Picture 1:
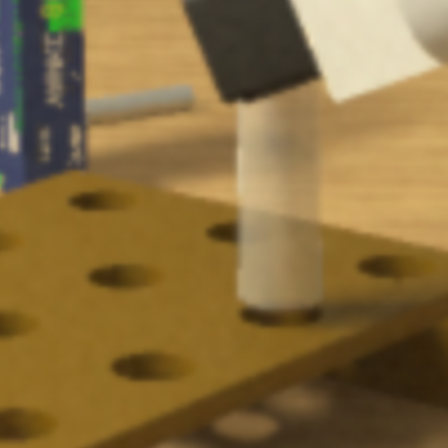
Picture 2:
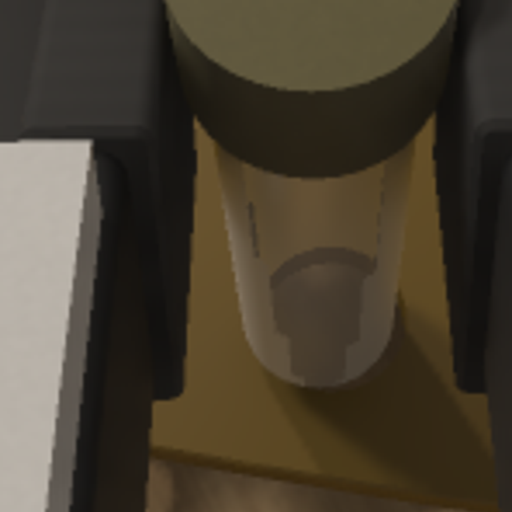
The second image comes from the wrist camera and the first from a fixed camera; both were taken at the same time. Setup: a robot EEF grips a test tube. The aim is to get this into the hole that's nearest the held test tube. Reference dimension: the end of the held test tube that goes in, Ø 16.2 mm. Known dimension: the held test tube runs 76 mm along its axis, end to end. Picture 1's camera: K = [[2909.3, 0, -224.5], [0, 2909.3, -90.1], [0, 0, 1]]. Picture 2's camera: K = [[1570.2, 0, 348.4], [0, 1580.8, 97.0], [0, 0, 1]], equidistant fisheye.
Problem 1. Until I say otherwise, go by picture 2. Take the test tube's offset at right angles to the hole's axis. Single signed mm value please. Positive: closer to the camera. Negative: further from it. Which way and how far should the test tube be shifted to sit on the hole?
-1.0
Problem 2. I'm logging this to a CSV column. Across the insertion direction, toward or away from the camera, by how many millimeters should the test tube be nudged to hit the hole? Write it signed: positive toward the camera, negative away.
-1.0
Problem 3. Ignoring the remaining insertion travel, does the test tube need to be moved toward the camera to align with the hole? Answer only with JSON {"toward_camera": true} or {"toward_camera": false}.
{"toward_camera": false}
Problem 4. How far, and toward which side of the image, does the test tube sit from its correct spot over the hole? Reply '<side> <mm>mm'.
left 1.4mm
